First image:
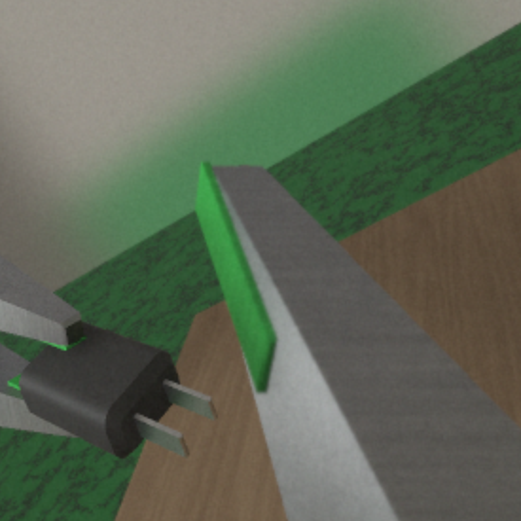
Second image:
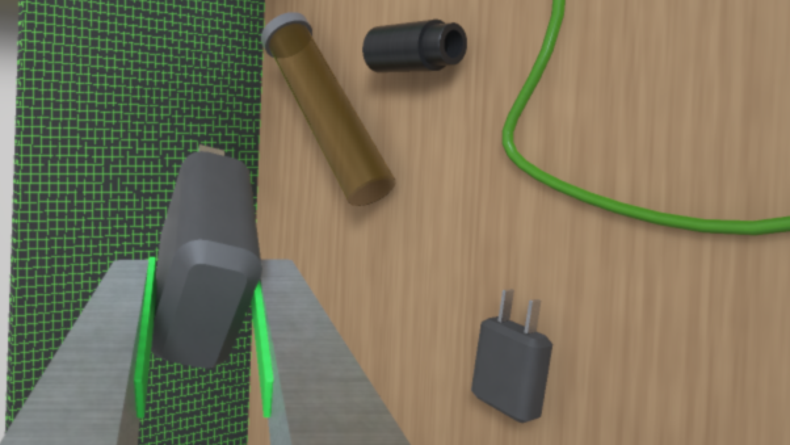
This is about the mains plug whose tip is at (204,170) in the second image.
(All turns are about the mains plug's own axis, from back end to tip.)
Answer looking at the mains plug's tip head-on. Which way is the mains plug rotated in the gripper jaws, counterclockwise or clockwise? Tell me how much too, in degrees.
Counterclockwise, 16 degrees
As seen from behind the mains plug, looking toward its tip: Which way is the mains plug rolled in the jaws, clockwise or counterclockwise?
Clockwise
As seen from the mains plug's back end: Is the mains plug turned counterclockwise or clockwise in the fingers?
Clockwise
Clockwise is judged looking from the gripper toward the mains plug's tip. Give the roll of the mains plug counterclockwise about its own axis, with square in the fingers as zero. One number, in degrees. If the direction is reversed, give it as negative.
-16
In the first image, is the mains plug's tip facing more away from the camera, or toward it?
Toward
